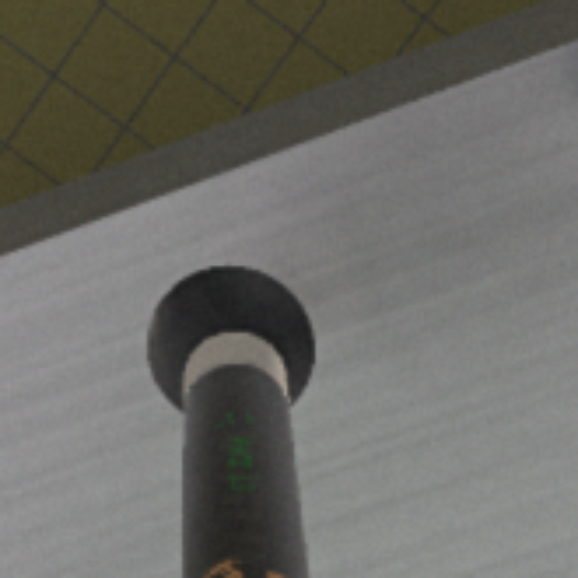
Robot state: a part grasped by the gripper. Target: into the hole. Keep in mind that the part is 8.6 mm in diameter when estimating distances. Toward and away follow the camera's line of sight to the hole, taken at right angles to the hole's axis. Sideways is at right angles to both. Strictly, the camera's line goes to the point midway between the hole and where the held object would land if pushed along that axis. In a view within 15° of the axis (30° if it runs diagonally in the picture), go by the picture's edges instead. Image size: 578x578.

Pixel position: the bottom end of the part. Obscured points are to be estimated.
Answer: (234, 376)

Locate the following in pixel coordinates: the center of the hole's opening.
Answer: (230, 348)

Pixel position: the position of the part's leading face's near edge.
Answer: (249, 342)

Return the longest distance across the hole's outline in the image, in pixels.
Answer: 170 px

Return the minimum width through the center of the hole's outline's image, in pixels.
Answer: 162 px

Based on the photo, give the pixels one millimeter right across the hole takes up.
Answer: 11.0

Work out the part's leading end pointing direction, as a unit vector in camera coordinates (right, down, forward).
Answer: [0.00, -0.35, 0.94]

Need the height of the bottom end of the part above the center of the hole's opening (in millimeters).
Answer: 12.9 mm

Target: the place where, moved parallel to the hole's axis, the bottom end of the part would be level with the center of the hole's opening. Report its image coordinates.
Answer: (250, 337)

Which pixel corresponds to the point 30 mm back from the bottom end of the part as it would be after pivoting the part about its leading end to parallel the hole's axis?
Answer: (186, 490)

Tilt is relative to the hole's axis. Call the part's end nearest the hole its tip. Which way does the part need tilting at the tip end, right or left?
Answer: Right

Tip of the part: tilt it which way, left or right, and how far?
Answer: 8.3° to the right

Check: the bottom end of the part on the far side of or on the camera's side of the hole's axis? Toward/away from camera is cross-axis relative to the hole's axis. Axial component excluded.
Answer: camera's side

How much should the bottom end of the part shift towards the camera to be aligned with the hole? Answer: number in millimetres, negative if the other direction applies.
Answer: -1.7
